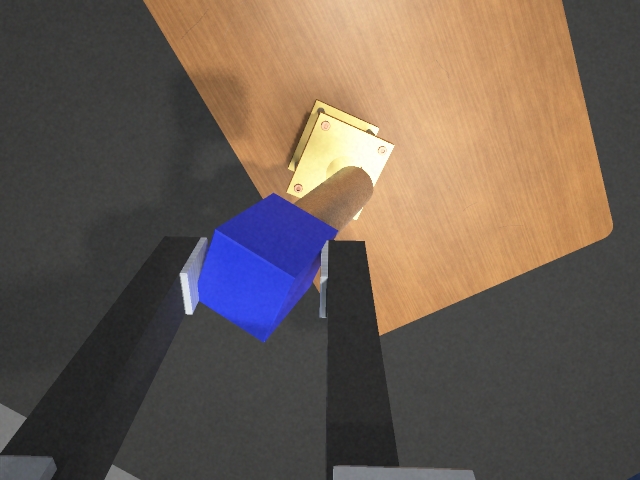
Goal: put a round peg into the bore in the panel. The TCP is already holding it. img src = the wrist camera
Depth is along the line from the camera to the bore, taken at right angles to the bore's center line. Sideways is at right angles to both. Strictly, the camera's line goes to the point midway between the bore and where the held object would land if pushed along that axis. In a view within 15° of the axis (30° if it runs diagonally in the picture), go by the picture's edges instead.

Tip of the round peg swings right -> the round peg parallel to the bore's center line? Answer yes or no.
No
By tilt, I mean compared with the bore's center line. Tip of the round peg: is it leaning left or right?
Right.
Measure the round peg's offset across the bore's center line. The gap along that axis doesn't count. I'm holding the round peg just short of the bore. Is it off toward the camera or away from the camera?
It's off toward the camera.
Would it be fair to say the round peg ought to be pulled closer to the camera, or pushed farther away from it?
pushed
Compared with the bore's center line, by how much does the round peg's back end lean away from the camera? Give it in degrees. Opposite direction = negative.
-10
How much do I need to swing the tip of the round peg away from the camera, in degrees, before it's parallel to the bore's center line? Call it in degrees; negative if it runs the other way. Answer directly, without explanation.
-10
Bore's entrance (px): (344, 174)
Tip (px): (352, 186)
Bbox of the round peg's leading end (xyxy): [332, 166, 373, 207]
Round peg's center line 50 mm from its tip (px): (317, 218)
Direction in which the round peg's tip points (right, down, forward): [0.36, -0.37, 0.86]
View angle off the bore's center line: 18°
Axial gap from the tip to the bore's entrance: 40.6 mm
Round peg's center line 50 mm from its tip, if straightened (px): (366, 224)
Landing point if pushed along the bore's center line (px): (344, 165)
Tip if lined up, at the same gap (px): (352, 196)
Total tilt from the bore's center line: 24°
